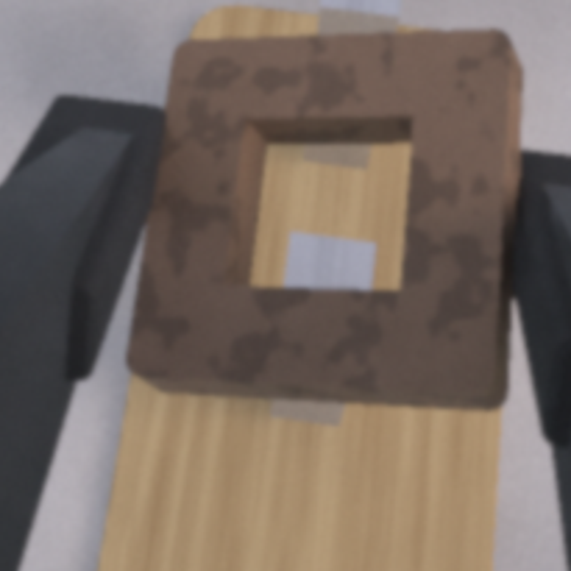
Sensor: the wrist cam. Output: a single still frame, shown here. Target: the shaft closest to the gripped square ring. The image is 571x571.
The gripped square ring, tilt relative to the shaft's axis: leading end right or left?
Right
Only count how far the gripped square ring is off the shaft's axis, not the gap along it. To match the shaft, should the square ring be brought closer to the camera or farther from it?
Farther
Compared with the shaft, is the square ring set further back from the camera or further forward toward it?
Further forward
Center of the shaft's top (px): [328, 278]
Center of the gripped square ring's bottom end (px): [339, 225]
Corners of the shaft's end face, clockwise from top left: [290, 231], [376, 243], [367, 327], [279, 314]
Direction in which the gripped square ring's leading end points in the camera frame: [0.35, 0.45, 0.82]
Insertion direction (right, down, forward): [0.02, 0.46, 0.89]
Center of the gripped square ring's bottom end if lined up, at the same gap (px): [360, 104]
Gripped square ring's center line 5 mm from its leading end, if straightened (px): [343, 202]
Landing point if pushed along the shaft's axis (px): [312, 372]
